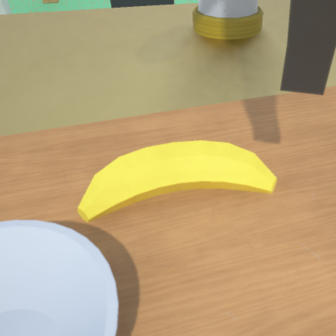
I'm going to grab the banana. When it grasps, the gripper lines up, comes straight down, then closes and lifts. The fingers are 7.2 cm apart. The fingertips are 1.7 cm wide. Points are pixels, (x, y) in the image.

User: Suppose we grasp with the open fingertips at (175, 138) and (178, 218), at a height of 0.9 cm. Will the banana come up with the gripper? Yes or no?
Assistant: Yes
